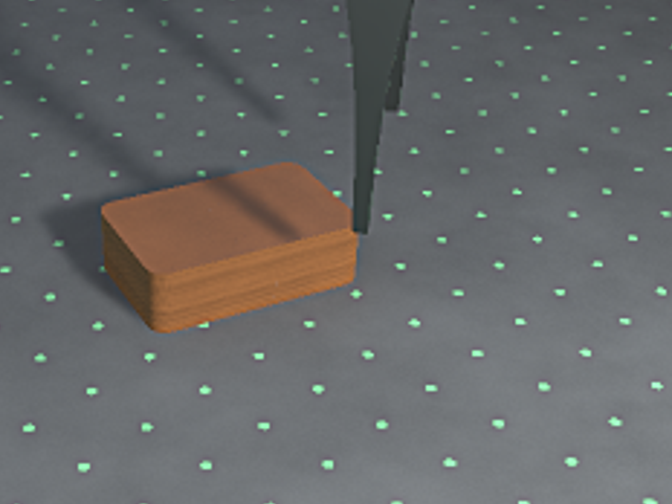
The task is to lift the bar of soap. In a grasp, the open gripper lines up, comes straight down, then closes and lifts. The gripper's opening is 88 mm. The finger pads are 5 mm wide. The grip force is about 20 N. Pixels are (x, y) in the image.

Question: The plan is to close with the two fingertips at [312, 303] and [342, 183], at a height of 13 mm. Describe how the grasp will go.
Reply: It slips out as the fingers close.
